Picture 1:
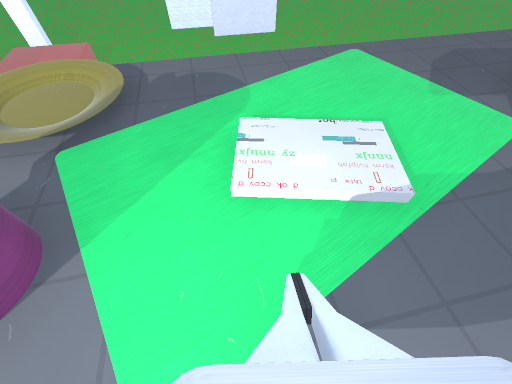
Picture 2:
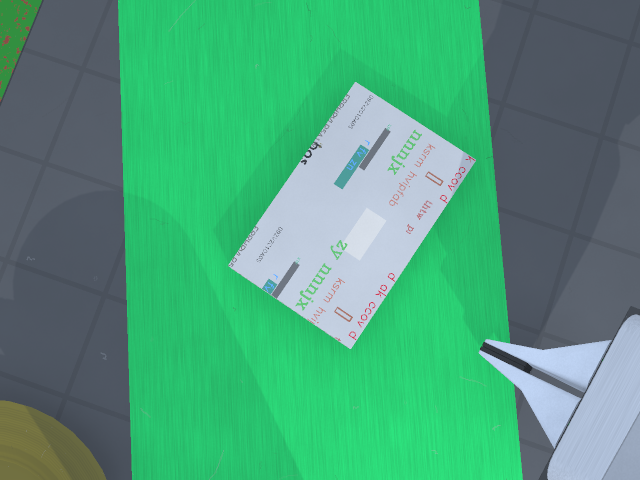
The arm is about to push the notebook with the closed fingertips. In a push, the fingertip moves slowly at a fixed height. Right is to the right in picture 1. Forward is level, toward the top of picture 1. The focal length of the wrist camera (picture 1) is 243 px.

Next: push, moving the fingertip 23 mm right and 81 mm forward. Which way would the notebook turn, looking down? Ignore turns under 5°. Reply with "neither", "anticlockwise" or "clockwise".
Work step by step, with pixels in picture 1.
The push goes from [294, 279] to [314, 171].
In picture 1, it goes mostly up.
The center of mass is at [314, 155].
The push's line passes through the center of mass.
Pushing up, through the center of mass, slides it with almost no turn.
Answer: neither

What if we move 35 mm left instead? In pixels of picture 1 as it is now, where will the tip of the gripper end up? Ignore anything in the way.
[231, 279]

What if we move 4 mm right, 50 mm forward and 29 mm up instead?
[299, 176]

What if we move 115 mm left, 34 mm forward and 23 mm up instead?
[89, 204]

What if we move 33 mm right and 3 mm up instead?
[355, 277]

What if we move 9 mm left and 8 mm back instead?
[279, 294]
